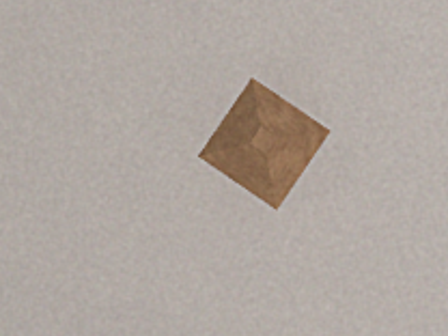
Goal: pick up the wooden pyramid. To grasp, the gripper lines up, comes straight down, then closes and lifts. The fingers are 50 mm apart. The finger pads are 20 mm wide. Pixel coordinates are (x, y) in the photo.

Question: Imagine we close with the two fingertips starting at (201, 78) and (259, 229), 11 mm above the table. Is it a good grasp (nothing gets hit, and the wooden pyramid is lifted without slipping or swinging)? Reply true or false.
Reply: false
